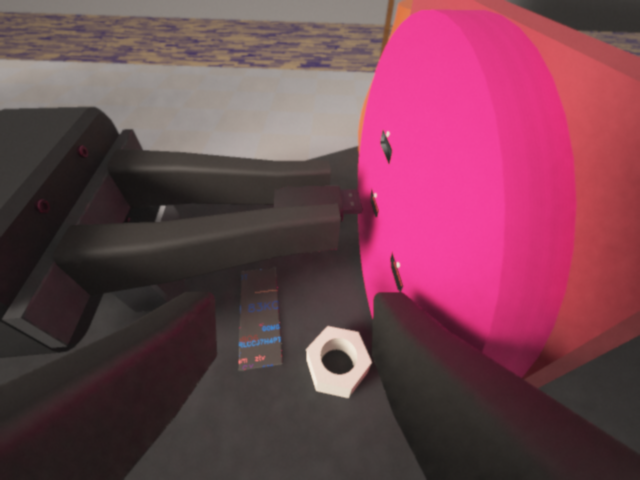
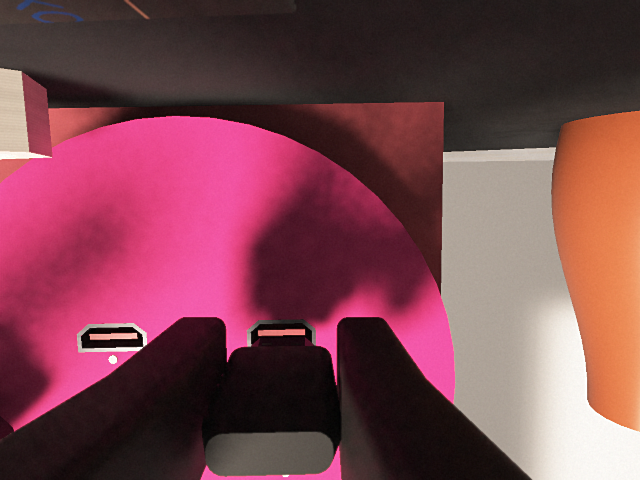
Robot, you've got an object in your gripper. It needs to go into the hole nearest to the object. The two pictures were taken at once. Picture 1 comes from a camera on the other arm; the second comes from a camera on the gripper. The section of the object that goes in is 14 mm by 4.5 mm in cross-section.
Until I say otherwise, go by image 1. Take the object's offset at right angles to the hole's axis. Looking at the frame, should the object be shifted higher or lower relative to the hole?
Lower
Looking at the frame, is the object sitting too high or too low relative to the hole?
Too high
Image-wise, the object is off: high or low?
High
